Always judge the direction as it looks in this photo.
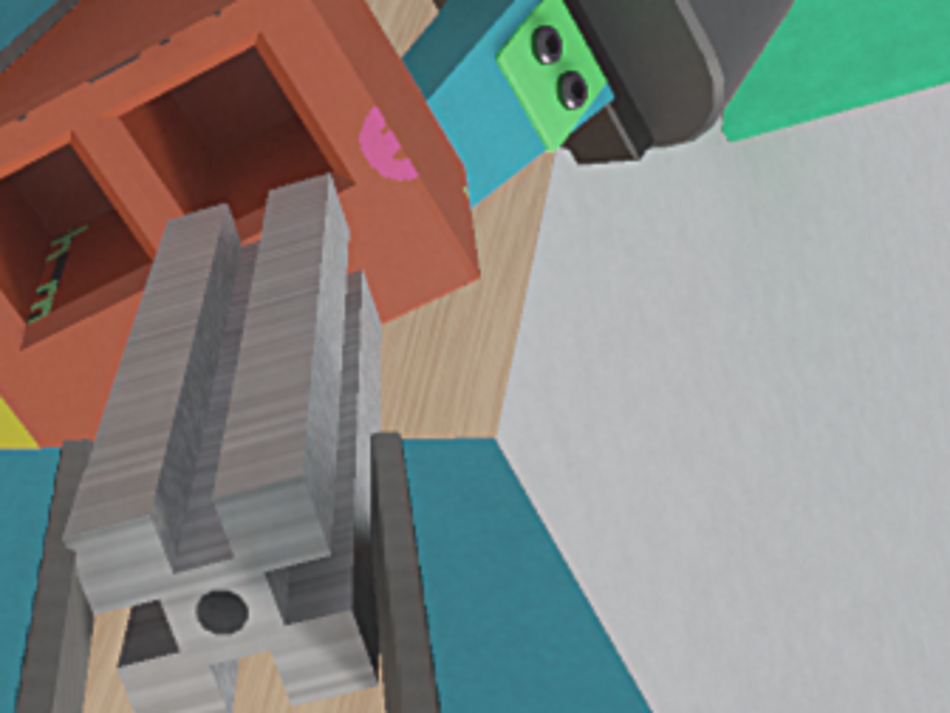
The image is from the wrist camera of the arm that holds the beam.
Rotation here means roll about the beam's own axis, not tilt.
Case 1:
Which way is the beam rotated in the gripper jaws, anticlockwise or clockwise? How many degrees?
Anticlockwise, 17 deg
